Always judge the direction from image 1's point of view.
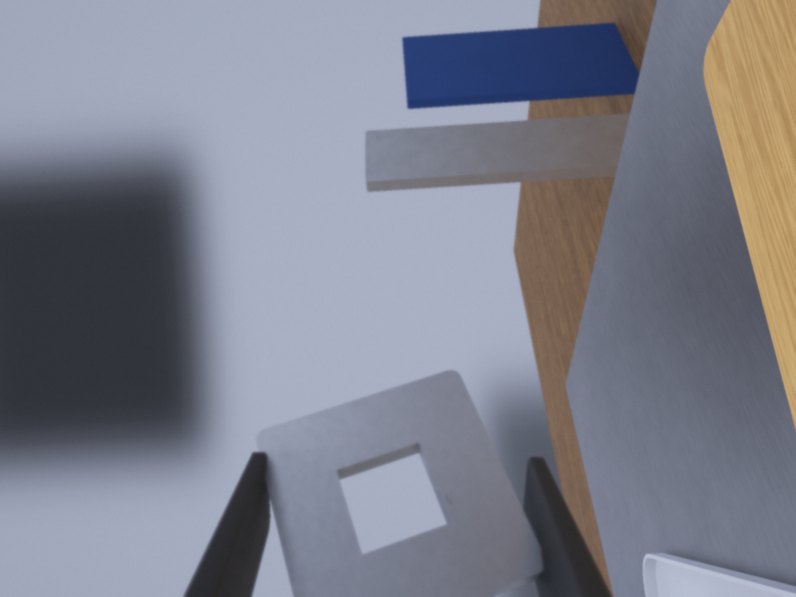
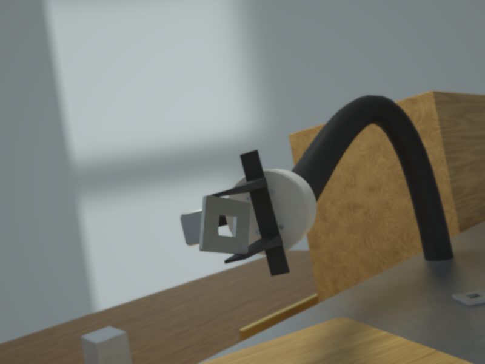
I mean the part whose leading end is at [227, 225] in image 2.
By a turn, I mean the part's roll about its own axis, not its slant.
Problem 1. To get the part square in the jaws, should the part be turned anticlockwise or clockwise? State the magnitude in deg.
Clockwise, 19°

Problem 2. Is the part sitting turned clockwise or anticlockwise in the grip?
Anticlockwise
